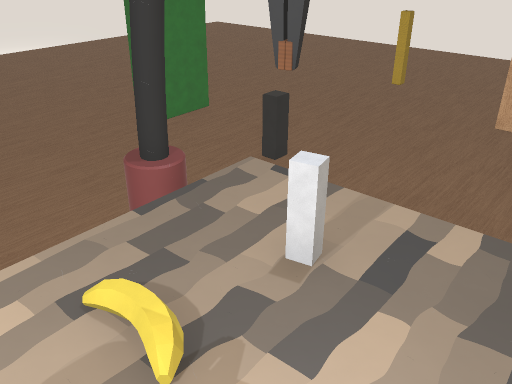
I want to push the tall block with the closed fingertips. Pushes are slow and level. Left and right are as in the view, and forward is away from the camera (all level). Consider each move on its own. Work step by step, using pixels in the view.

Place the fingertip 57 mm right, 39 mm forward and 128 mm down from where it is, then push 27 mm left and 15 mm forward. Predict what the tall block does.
Center of mass: (306, 209)
Path: (339, 193) to (309, 186)
The push is 83 mm up, and the edge of the base is 15 mm past the center of mass.
Tipping takes table friction over about 0.2, and most tables have more.
Answer: It starts to tip over.

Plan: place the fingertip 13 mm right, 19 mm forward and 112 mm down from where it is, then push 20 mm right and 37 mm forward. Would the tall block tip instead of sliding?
Center of mass: (306, 209)
Path: (296, 187) to (314, 171)
The push is 99 mm up, and the edge of the base is 14 mm past the center of mass.
Tipping takes table friction over about 0.1, and most tables have more.
Answer: Yes
